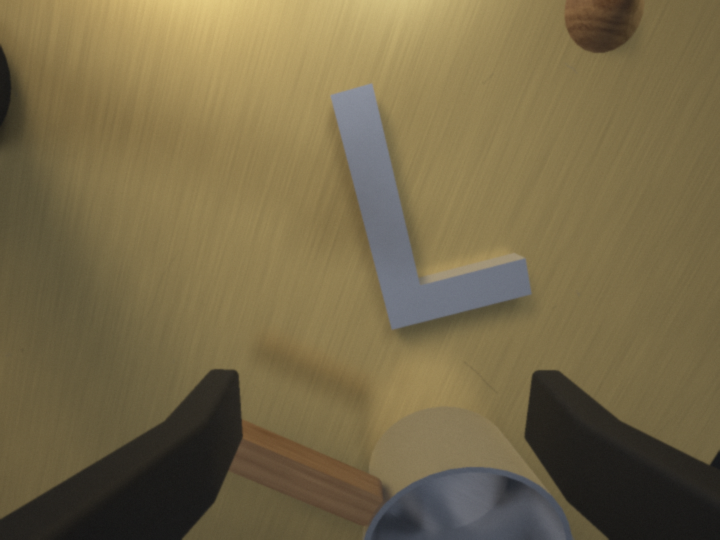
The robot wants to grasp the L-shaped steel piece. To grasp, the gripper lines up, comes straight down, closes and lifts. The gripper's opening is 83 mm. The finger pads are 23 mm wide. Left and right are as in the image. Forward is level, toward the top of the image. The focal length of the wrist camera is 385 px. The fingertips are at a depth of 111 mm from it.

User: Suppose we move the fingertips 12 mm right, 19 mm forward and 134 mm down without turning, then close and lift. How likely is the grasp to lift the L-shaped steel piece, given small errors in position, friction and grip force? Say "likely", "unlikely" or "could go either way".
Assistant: could go either way
